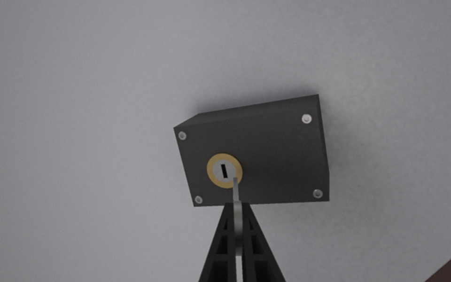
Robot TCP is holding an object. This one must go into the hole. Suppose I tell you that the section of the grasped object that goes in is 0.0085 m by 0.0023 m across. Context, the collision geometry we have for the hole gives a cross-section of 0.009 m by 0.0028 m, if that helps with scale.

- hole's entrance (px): x=224, y=171
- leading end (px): x=235, y=180
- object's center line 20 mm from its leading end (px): x=236, y=203
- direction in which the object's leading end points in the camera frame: [0.00, -0.45, 0.89]
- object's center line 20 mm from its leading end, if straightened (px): x=223, y=197
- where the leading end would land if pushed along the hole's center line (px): x=239, y=174

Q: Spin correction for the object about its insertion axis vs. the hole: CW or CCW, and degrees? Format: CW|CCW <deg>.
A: CCW 14.0

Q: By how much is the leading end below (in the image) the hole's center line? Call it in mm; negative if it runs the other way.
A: 0.5

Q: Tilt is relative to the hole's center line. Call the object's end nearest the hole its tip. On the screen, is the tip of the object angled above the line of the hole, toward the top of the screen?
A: Yes

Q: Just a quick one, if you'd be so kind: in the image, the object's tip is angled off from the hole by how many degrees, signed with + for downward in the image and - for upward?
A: -8.5°

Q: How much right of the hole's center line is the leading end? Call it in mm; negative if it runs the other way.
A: 9.4

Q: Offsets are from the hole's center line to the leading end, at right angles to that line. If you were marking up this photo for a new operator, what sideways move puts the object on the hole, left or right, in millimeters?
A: Left, 9.4 mm

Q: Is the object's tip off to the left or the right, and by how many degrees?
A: The left, 17.7°
